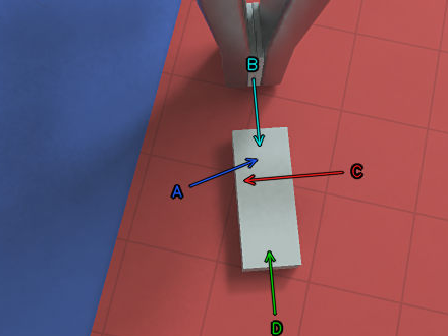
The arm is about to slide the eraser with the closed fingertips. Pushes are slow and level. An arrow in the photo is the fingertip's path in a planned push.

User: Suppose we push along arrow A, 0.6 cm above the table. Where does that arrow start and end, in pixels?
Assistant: From (190, 186) to (255, 160)

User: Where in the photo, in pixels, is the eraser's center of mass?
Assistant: (264, 199)

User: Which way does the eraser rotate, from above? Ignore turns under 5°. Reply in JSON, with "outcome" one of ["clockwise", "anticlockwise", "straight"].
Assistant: {"outcome": "clockwise"}
